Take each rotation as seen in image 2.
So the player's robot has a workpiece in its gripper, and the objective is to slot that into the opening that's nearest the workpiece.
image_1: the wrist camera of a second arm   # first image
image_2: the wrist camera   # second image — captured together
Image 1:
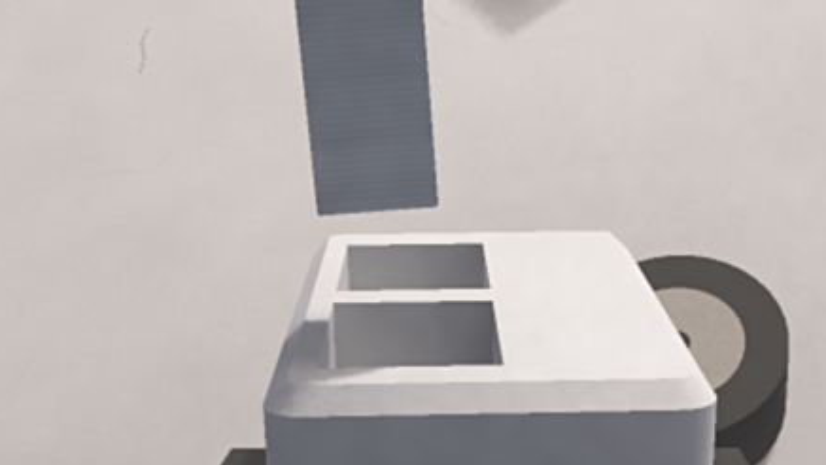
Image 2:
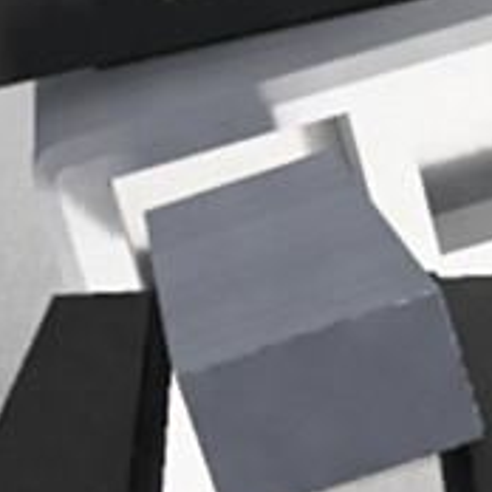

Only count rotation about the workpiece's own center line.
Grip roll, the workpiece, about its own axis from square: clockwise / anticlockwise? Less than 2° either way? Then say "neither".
anticlockwise
